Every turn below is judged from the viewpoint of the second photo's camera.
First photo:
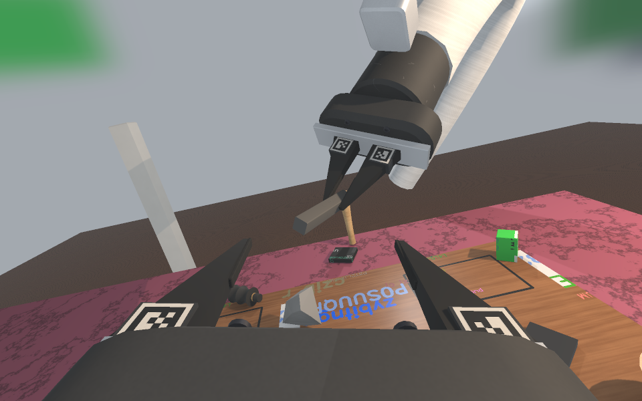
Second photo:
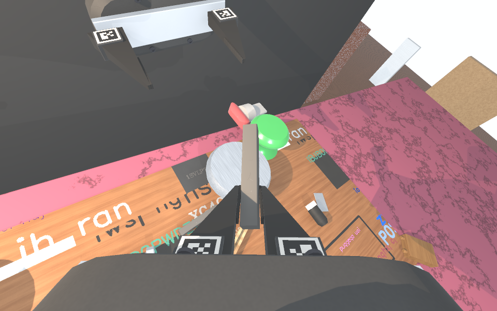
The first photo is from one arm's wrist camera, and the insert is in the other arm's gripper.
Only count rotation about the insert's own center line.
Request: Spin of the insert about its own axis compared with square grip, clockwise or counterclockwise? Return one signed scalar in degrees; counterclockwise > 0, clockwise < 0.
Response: +9
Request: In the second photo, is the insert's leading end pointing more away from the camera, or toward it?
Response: Away
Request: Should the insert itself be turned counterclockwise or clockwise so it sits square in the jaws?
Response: Clockwise
